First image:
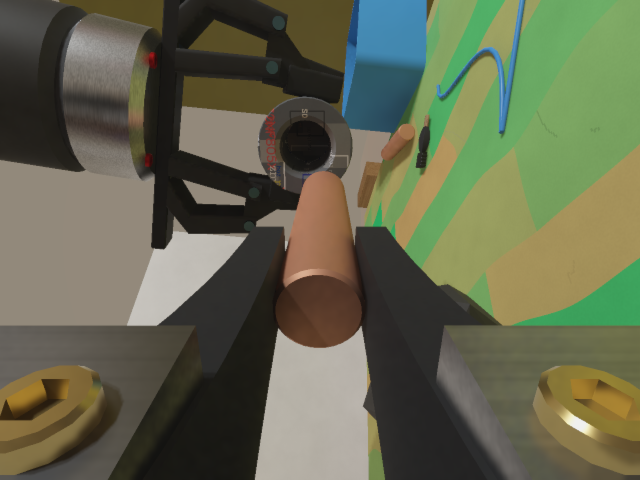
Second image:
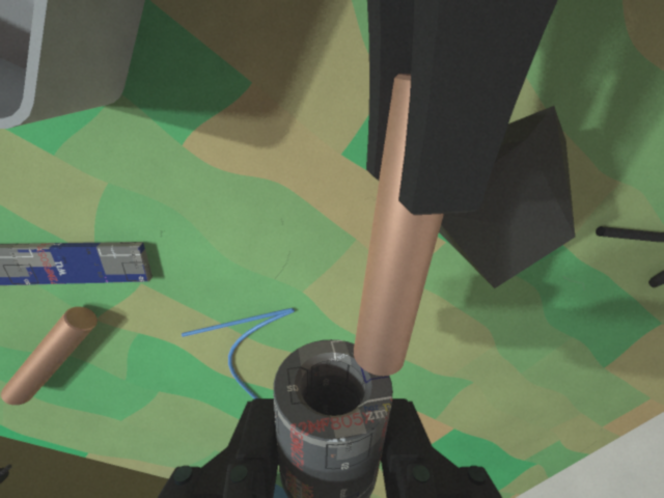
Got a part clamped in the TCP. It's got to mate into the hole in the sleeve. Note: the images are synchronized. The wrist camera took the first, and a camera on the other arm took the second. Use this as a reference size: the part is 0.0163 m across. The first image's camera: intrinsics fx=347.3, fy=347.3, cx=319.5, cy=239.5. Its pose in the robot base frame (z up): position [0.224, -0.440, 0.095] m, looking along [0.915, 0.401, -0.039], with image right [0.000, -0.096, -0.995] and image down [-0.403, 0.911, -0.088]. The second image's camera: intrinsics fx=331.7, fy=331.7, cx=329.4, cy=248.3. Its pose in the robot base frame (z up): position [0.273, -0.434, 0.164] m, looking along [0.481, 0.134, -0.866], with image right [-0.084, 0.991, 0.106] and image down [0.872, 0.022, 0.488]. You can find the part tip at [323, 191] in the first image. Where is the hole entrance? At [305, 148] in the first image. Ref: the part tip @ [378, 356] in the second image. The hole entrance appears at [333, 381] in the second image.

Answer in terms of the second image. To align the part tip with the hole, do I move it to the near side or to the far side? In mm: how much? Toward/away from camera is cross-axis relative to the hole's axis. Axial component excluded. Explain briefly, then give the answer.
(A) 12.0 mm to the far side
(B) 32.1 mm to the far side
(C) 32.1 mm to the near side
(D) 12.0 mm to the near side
Tip at [378, 356], hole at [333, 381]
Gap along the axis ≈ 0.4 mm
Pushed straight in, it lands at [378, 357]
Its miss has a component of 31.2 px to the far side
Scale that way ≈ 2.59 px/mm
Offset = 31.2 / 2.59 = 12.0 mm
So: D
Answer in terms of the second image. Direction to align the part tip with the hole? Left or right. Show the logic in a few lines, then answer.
Tip at [378, 356], hole at [333, 381]
Gap along the axis ≈ 0.4 mm
Pushed straight in, it lands at [378, 357]
Its miss has a component of 42.2 px right
Scale that way ≈ 3.27 px/mm
Offset = 42.2 / 3.27 = 12.9 mm
So: Left
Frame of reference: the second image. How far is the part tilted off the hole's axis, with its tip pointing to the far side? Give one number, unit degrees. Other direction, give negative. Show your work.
If it were straight, the part would be seen about 44° from end-on
It's seen about 43° from end-on
Its back end leans 44 - 43 = 1° to the near side, so its tip points to the far side
So: 1
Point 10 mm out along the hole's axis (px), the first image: [304, 151]
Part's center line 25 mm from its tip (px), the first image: [322, 212]
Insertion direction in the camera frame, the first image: [0.00, -0.36, 0.93]
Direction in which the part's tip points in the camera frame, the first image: [0.02, -0.39, 0.92]
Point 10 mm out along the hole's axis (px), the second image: [334, 357]
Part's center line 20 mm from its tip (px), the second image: [388, 308]
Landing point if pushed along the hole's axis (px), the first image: [323, 191]
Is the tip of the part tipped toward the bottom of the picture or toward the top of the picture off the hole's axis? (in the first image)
Up
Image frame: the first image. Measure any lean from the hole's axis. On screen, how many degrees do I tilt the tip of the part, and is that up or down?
2°, down
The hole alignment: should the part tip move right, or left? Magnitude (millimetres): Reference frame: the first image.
6.7 mm left
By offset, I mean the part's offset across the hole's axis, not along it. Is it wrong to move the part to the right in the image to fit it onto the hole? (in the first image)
Yes
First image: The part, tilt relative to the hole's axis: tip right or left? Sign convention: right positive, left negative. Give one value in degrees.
1
